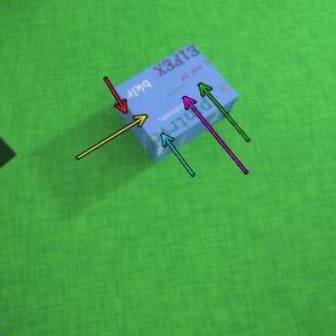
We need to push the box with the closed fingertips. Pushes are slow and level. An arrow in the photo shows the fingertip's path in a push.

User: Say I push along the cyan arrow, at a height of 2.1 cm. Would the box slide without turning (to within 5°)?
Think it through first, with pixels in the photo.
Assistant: The push goes from (193, 174) to (162, 134).
In the photo, it goes mostly up.
The center of mass is at (173, 103). Projected to the push's height, it's at (174, 99).
The push's line passes left of the center of mass.
Pushing up, left of the center of mass, turns it clockwise.
Answer: No.
